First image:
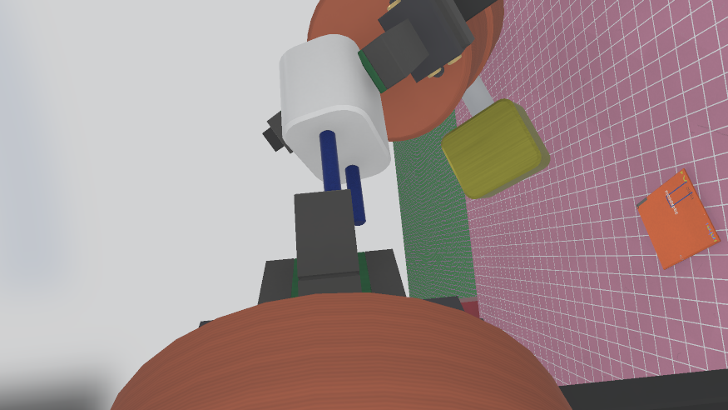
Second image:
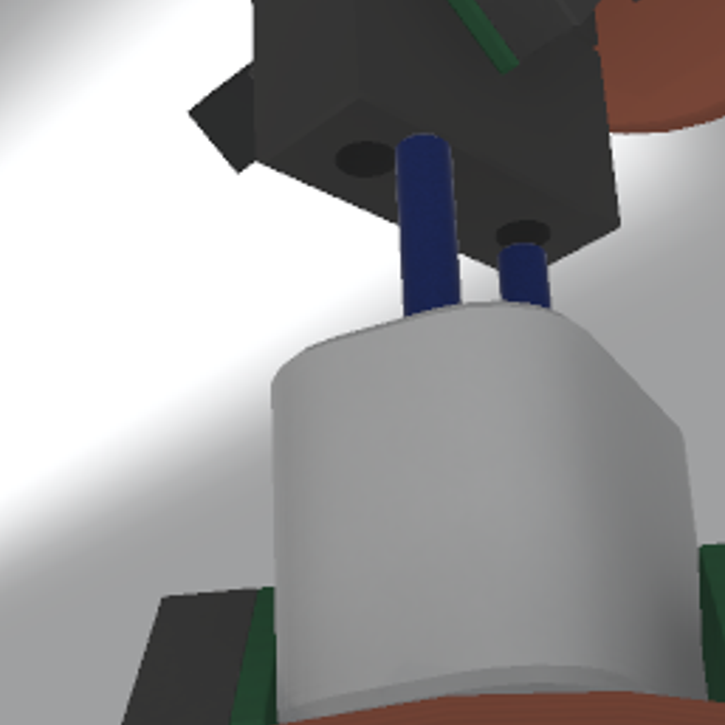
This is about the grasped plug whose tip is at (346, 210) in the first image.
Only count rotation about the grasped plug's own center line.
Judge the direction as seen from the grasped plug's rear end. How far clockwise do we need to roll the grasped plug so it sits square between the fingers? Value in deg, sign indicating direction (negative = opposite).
21
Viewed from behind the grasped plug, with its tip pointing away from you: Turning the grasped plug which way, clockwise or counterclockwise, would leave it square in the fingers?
clockwise
